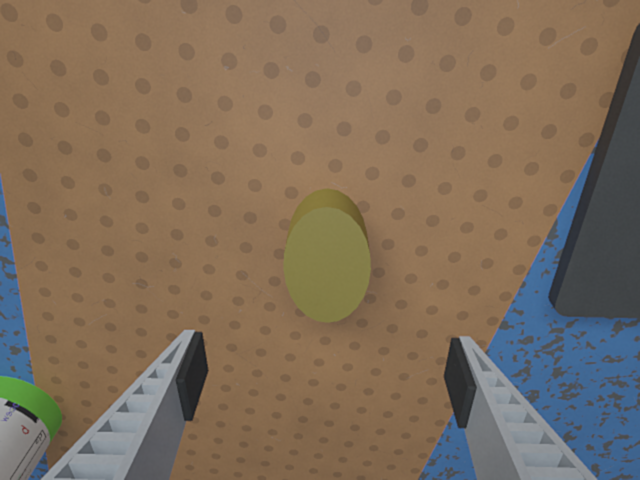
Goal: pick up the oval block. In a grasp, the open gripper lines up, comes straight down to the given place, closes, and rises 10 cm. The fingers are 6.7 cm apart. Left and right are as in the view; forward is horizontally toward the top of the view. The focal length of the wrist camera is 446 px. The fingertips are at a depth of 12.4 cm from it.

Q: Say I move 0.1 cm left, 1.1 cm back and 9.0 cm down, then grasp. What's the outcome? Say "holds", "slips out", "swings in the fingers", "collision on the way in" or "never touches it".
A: holds

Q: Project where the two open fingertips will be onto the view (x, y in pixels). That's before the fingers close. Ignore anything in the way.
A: [253, 230] and [397, 233]

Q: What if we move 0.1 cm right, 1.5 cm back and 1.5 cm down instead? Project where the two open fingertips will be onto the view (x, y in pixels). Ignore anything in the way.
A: [227, 351] and [434, 356]

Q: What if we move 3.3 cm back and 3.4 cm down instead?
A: [239, 350] and [414, 354]

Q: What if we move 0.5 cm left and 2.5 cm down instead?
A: [210, 296] and [414, 300]
